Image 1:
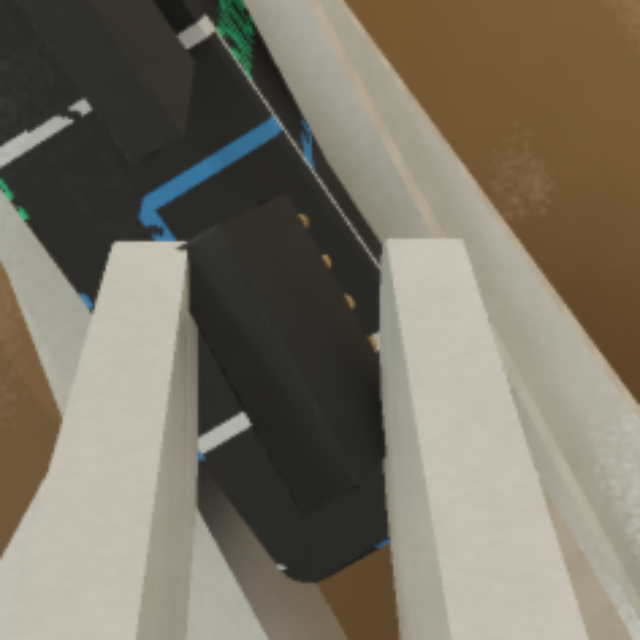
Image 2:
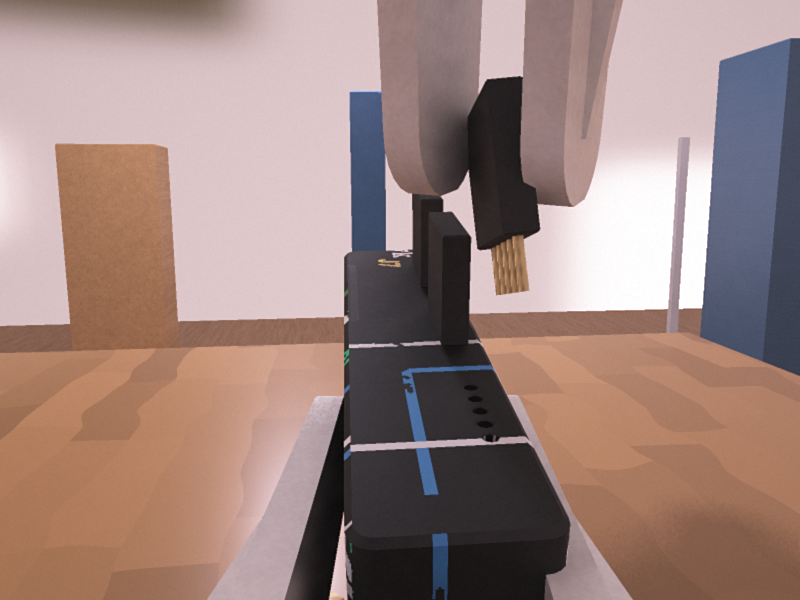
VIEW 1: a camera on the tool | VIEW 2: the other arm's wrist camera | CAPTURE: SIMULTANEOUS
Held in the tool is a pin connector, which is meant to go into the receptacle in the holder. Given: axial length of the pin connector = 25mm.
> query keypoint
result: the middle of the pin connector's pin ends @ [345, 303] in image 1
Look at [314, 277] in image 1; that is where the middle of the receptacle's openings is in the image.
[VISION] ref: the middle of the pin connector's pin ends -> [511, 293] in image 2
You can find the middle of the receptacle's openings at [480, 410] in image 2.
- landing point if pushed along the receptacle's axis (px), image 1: [338, 226]
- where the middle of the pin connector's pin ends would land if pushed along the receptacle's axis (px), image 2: [506, 398]
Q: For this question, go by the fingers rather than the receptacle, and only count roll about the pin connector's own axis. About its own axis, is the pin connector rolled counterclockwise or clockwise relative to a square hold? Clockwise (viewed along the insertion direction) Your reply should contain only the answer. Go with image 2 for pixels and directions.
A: counterclockwise
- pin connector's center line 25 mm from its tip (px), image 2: [490, 103]
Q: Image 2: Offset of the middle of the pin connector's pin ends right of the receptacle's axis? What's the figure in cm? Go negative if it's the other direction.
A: +0.3
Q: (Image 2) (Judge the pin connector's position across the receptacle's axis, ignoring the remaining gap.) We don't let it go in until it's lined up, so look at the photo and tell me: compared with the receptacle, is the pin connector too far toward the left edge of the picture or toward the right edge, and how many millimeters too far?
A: Toward the right edge, 3 mm
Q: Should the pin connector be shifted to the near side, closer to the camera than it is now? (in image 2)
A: Yes
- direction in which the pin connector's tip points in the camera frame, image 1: [0.28, 0.01, 0.96]
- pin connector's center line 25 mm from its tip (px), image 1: [259, 370]
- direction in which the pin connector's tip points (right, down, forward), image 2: [0.11, 0.99, -0.02]
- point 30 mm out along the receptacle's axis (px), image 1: [323, 456]
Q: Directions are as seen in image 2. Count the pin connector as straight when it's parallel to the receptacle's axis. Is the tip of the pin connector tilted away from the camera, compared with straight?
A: No
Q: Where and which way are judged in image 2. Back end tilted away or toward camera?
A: away
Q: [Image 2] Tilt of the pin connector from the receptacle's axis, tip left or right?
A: right
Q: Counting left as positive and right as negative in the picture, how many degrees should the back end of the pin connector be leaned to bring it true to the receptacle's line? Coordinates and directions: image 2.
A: -9°
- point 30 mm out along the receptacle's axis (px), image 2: [487, 185]
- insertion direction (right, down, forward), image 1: [0.02, -0.24, 0.97]
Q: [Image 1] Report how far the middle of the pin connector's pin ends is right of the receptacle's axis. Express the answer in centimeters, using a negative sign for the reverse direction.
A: +0.2
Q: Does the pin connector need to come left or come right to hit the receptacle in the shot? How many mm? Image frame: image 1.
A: Left, 2 mm
